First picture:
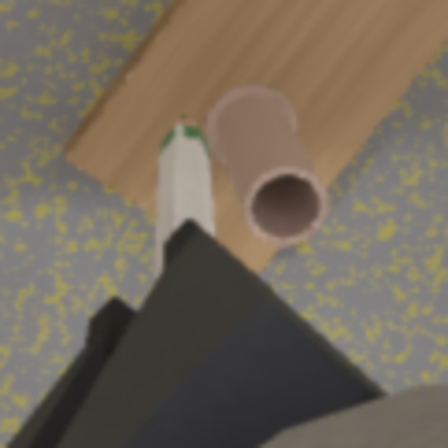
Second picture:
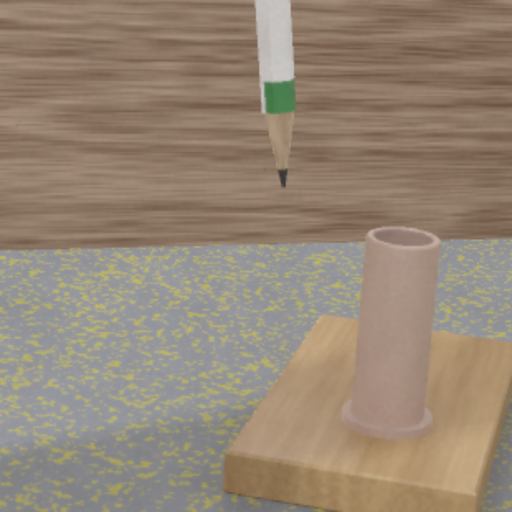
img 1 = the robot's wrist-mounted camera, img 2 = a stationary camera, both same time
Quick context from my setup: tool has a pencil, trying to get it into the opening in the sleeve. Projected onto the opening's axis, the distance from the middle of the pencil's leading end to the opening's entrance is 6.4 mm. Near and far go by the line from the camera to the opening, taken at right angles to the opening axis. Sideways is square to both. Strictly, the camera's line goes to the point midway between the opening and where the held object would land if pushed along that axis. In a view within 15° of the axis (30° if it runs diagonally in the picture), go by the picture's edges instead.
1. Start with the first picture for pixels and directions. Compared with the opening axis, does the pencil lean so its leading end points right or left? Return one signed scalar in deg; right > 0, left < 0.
+4

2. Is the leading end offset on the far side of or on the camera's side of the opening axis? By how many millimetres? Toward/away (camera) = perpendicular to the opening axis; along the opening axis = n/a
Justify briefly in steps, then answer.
The first picture: leading end at [184, 117], opening at [286, 207]
The second picture: leading end at [283, 187], opening at [403, 237]
Let g be the gap along the axis, d the offset away from the first picture's camera, and s the offset to the right in the first picture
s ≈ -11.6 mm
In the first picture it looks -21.9 mm out along the axis: 0.45 g + 0.89 d + 0.05 s = -21.9
In the second picture it looks 8.6 mm out along the axis: 0.96 g - 0.18 d + 0.21 s = 8.6
Solving: g = 6.4 mm, d = -27.2 mm
Answer: 27.2 mm to the camera's side

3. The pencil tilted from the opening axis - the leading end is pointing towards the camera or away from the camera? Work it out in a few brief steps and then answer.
Leading end at [184, 117]
50 mm back along its center line: [185, 211]
If it were straight, that would be at [222, 238]
The difference has a component of 37.5 px towards the camera
At about 6.4 px/mm, that's 37.5 / 6.4 = 5.9 mm
Its rear end leans asin(5.9 / 50) = 7° that way, so its leading end points away from the camera
Answer: away
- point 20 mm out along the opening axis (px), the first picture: [307, 253]
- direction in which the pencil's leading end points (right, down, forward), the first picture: [0.00, -0.20, 0.98]
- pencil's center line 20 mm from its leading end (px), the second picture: [278, 100]
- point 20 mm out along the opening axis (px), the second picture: [411, 149]
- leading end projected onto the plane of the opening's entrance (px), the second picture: [281, 214]
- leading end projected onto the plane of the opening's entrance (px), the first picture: [180, 105]

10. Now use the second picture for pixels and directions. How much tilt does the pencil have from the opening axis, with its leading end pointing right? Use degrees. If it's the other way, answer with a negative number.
+8

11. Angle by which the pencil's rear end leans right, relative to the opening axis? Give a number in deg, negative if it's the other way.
-8
